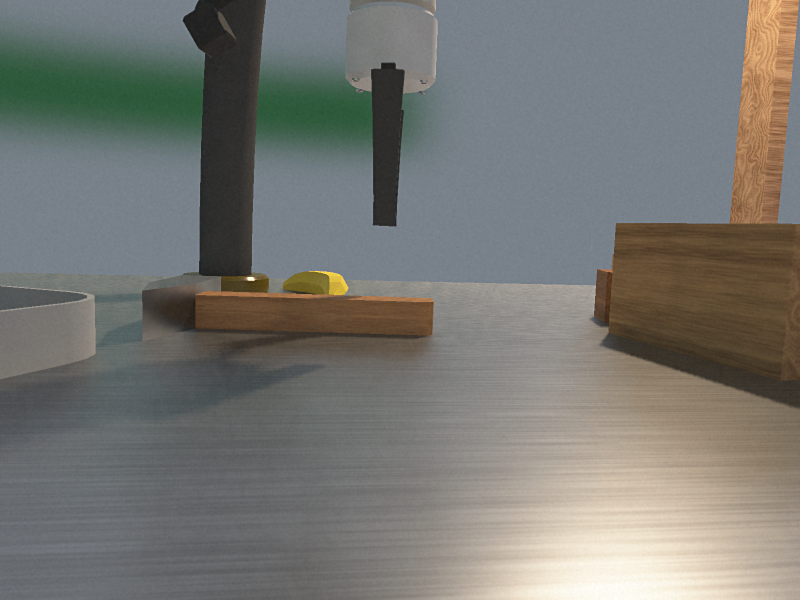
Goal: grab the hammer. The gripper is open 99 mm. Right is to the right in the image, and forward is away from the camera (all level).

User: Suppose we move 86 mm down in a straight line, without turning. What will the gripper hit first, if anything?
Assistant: The table
